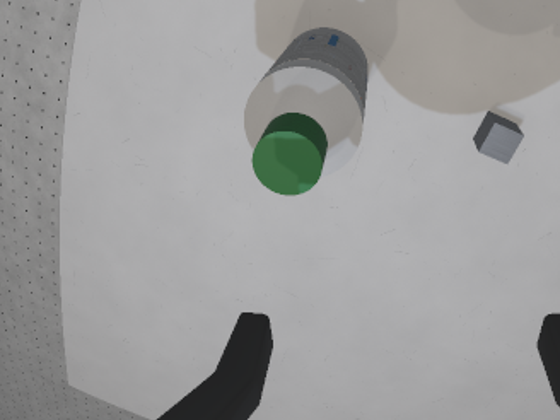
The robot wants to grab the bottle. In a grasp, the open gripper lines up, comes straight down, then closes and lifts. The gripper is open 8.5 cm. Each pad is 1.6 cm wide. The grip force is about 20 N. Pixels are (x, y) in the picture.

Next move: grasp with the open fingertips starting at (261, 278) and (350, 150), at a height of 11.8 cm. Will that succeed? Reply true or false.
false
